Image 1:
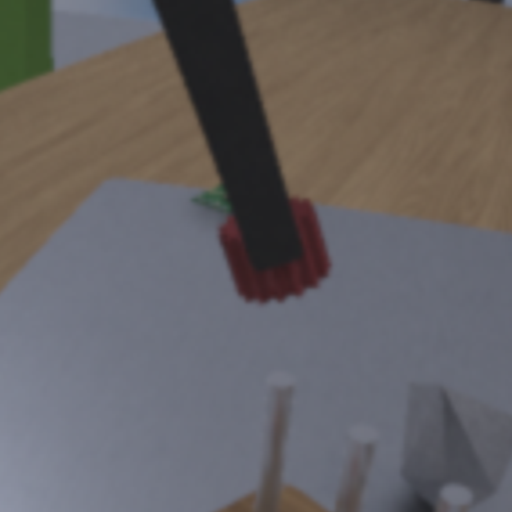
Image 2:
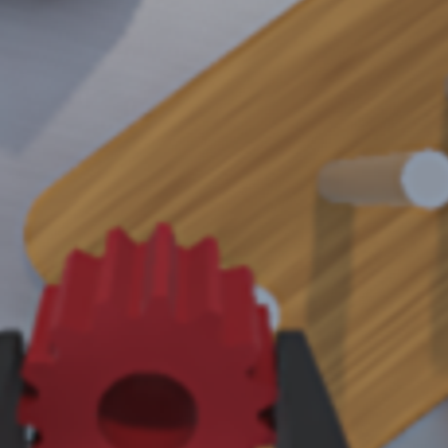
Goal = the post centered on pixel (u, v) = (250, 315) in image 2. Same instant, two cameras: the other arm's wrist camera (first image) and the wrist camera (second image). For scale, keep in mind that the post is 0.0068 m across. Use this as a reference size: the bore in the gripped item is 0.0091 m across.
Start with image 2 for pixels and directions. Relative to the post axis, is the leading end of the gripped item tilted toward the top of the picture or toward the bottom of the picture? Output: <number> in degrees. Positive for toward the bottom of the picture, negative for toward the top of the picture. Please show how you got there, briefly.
Leading end at (153, 332)
10 mm back along its center line: (149, 380)
If it were straight, that would be at (158, 343)
The difference has a component of 37.5 px toward the bottom of the picture
At about 10.76 px/mm, that's 37.5 / 10.76 = 3.5 mm
Its rear end leans asin(3.5 / 10) = 20° that way, so its leading end points toward the top of the picture
Answer: -20

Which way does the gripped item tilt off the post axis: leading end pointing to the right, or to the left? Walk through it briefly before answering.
Leading end at (153, 332)
10 mm back along its center line: (149, 380)
If it were straight, that would be at (158, 343)
The difference has a component of 8.1 px to the left
At about 10.84 px/mm, that's 8.1 / 10.84 = 0.7 mm
Its rear end leans asin(0.7 / 10) = 4° that way, so its leading end points to the right
Answer: right

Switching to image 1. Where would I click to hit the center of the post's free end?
(281, 379)

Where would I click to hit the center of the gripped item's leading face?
(284, 279)

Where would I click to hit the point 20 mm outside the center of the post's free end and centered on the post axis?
(289, 307)

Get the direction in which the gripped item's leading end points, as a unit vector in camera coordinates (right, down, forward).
[0.30, 0.86, 0.42]

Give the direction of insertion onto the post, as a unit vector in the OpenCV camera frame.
[-0.05, 0.87, 0.49]

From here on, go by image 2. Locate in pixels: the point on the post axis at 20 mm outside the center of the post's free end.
(273, 333)

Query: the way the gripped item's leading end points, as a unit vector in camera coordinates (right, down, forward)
[0.00, -0.50, 0.86]

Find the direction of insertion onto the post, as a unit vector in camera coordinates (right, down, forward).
[-0.08, -0.17, 0.98]

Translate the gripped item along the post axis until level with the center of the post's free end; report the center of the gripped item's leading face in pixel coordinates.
(145, 312)

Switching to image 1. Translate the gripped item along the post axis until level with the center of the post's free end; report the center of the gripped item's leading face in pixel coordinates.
(277, 351)
